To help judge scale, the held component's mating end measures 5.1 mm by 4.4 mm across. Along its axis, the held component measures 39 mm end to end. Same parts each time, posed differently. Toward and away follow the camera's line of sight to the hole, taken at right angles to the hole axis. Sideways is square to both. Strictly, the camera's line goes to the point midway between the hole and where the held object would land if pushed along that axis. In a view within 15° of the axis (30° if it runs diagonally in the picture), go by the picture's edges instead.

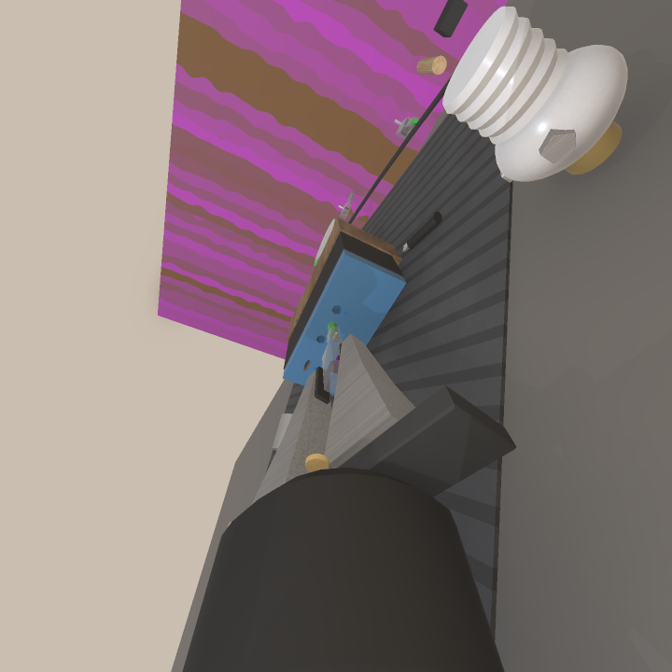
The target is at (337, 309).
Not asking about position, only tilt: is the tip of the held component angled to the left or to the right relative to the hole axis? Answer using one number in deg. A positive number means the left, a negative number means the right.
2
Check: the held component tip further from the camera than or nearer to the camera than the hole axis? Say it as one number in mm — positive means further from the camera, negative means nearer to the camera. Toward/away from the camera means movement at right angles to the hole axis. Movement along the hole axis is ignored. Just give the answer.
5
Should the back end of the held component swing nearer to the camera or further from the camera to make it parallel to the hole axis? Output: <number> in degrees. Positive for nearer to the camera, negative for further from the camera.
8

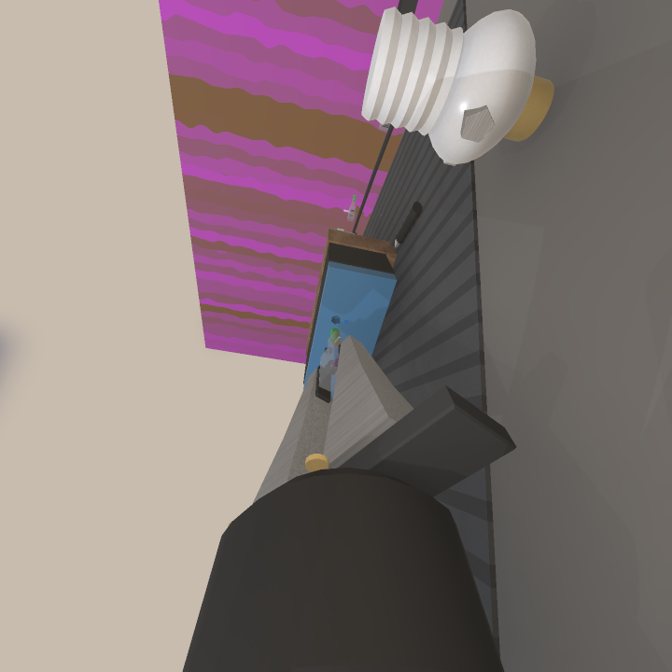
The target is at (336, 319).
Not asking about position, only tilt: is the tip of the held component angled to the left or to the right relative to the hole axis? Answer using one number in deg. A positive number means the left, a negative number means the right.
0
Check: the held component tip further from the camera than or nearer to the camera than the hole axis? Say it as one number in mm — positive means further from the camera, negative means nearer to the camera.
2
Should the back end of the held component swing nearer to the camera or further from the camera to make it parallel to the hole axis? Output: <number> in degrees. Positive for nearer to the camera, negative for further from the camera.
0

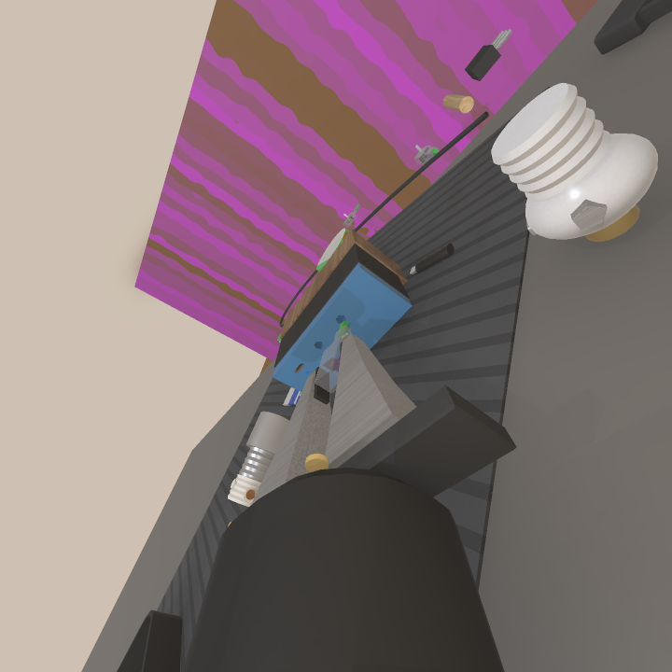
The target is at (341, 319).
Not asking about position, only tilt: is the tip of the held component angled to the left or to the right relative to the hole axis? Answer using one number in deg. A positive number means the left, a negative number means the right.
-11
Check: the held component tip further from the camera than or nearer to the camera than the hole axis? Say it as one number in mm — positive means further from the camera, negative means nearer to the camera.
-1
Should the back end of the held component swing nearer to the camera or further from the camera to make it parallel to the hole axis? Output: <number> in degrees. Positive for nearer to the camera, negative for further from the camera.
8

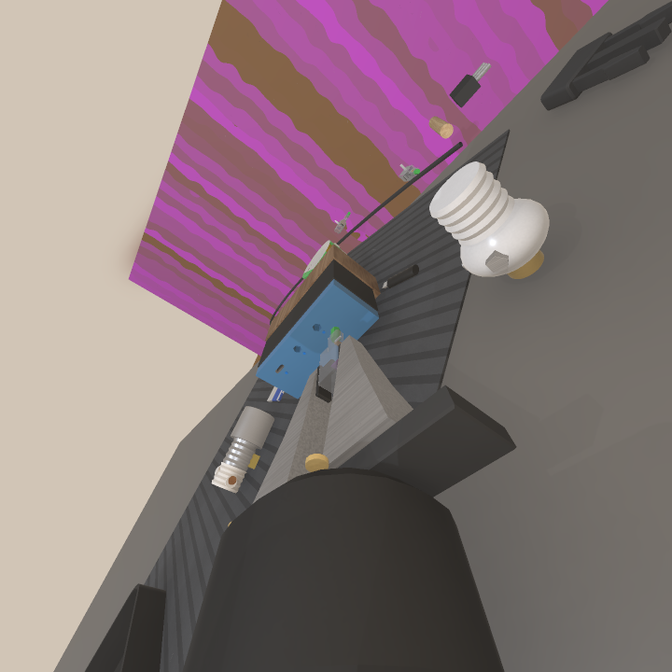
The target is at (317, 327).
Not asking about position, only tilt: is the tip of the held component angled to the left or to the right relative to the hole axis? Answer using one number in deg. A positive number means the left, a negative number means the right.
0
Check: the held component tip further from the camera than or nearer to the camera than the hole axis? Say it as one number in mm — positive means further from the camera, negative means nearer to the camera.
-14
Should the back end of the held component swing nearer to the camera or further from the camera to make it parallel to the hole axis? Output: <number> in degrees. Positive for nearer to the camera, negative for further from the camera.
1

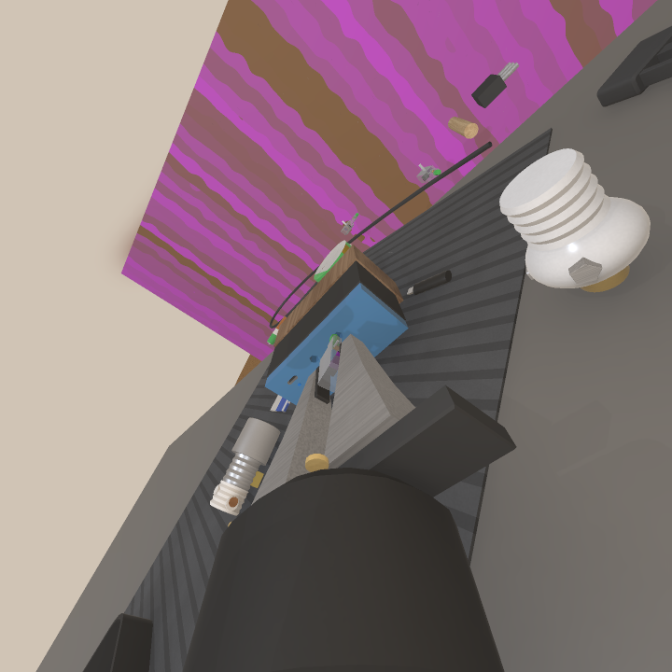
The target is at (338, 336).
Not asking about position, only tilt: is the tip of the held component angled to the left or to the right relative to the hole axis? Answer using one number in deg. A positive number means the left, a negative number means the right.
0
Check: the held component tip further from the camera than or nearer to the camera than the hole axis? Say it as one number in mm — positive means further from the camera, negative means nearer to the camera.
-2
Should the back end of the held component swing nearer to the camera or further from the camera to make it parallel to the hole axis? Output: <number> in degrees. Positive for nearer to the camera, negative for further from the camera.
-7

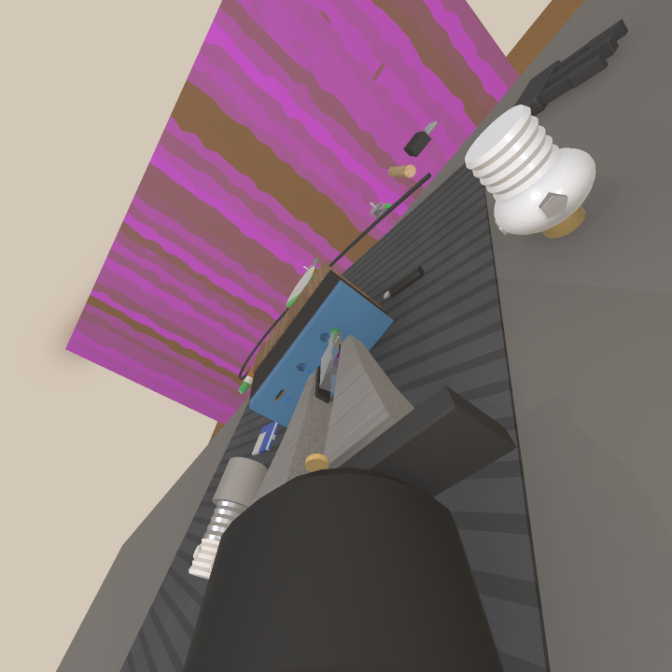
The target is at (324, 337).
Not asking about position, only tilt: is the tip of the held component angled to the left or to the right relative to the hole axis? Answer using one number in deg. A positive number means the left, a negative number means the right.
-13
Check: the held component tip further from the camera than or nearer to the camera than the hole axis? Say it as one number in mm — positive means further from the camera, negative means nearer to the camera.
-1
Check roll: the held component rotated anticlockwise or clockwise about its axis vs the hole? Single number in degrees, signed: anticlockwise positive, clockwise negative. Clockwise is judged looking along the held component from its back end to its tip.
13
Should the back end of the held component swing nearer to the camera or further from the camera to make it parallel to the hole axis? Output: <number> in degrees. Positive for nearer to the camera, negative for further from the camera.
8
